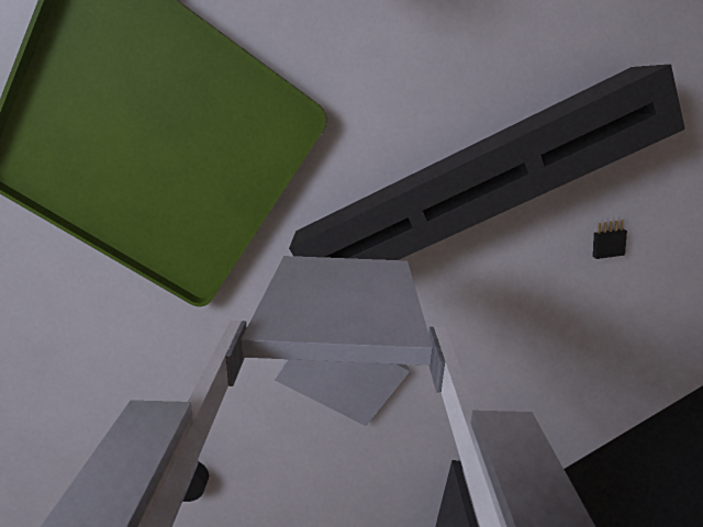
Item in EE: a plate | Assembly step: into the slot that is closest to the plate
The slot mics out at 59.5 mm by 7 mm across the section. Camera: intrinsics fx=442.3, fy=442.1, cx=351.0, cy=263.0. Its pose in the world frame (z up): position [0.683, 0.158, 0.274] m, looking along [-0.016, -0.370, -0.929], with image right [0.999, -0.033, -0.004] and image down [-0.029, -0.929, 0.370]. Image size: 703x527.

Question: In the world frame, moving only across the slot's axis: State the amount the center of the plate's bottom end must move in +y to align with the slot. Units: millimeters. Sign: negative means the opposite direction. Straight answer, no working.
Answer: -6.2
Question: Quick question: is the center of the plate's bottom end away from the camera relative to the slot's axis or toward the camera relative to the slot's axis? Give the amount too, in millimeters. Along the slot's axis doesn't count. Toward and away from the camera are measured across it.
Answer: 6.1 mm toward
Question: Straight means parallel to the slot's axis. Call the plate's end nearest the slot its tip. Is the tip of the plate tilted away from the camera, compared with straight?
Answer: Yes
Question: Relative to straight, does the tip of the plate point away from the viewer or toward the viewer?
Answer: away
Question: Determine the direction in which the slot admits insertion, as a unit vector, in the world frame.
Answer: [0.00, 0.00, -1.00]
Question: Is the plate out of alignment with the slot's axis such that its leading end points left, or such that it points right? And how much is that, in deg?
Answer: 1 degree right
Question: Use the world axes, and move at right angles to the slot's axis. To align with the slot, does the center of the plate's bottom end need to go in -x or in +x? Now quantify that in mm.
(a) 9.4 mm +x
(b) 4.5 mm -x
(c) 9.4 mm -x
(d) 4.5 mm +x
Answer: a
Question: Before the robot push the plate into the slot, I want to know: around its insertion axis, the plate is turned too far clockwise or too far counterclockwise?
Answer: Too far clockwise
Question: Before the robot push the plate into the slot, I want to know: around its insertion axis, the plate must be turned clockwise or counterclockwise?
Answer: Counterclockwise
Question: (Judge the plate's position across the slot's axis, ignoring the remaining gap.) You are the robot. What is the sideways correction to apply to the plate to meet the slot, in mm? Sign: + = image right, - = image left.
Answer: +9.5 mm
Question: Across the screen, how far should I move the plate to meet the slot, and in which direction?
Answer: 9.5 mm to the right
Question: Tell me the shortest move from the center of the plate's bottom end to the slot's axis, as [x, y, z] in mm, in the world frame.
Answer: [9.4, -6.2, 0.0]
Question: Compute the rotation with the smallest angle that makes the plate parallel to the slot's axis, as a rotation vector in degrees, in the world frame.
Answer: [2, 1, 0]
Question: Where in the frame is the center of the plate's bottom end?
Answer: (345, 264)
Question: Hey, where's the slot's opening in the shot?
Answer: (363, 245)
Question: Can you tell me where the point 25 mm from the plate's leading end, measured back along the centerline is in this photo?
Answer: (343, 284)
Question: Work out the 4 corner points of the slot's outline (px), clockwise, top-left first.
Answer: (315, 261), (408, 217), (413, 228), (320, 271)
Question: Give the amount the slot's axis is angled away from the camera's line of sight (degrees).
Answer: 19
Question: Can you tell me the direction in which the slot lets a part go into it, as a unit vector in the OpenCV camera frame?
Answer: [0.00, -0.37, 0.93]
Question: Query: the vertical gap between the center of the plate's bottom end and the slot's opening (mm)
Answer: 44.6
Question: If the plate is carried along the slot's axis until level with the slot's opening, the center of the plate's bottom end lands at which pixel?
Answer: (346, 235)
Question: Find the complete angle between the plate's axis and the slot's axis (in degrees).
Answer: 2
